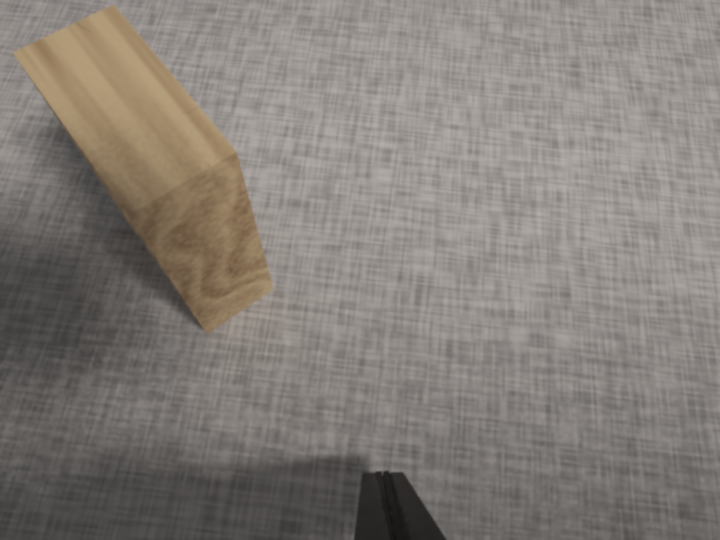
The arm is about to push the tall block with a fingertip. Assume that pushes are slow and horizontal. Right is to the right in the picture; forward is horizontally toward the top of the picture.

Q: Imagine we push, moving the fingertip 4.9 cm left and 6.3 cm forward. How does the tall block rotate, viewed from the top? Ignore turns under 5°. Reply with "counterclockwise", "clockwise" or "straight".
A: straight

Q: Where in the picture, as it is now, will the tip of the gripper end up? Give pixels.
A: [206, 255]

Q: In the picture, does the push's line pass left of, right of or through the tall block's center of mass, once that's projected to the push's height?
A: Through it
